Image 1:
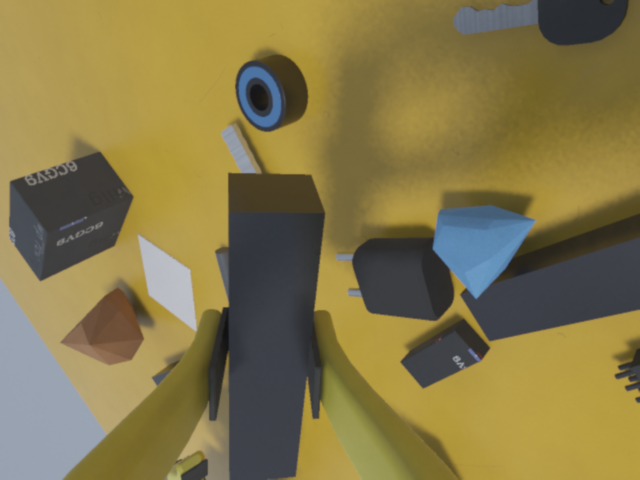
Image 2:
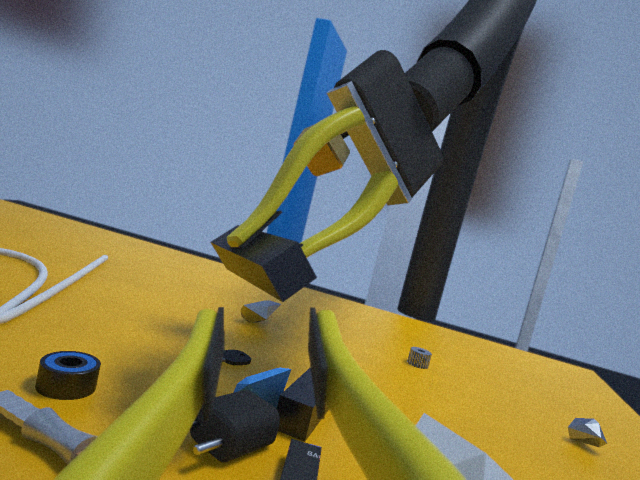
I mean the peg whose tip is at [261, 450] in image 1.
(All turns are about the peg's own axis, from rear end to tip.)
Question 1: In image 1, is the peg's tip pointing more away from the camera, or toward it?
away
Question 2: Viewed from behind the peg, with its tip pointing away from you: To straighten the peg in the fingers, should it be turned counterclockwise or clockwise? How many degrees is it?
clockwise, 5°
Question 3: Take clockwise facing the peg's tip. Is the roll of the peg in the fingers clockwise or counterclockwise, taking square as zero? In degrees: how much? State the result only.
clockwise, 5°
